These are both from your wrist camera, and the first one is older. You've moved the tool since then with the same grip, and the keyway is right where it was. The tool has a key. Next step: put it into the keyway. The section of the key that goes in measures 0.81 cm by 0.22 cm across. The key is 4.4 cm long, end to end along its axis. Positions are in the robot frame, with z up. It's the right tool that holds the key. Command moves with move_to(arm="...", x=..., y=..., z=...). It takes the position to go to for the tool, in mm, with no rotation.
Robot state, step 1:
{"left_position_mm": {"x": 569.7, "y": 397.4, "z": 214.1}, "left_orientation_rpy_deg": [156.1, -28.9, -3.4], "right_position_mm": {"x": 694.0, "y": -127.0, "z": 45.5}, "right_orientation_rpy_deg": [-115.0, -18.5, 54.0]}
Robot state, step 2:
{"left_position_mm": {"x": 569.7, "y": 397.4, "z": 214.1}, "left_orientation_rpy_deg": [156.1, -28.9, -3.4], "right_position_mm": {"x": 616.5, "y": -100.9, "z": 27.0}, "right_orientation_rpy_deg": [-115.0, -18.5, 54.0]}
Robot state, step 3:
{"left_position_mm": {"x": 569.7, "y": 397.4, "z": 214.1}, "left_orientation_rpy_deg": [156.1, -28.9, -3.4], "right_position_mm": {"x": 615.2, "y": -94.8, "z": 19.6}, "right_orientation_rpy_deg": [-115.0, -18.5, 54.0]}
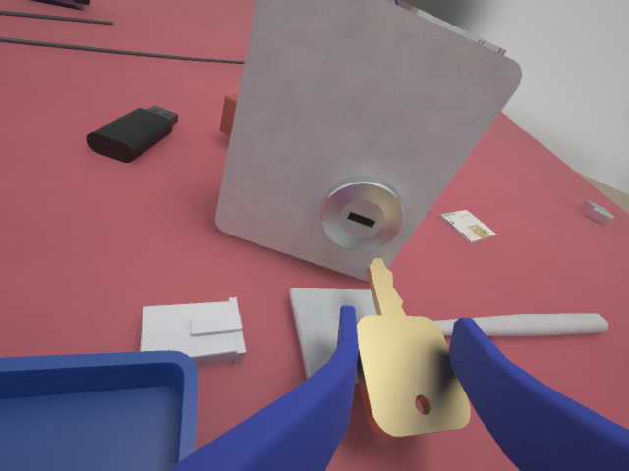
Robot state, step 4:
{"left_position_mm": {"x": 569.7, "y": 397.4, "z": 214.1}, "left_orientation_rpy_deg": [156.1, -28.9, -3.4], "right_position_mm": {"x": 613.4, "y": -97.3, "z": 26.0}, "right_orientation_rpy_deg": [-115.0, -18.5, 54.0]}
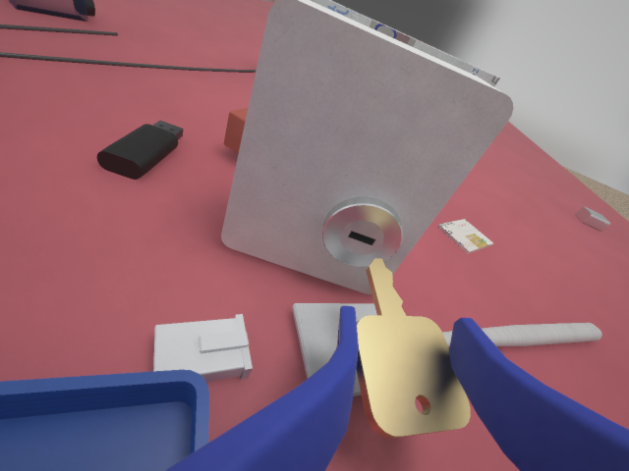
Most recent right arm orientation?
[-115.0, -18.5, 54.0]

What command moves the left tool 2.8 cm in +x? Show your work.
Now at {"x": 569.7, "y": 397.4, "z": 214.1}
Move by {"x": 28.0, "y": 0.0, "z": 0.0}
x: 569.7 + 28.0 = 597.7
y: 397.4 + 0.0 = 397.4
z: 214.1 + 0.0 = 214.1
Answer: move_to(arm="left", x=597.7, y=397.4, z=214.1)
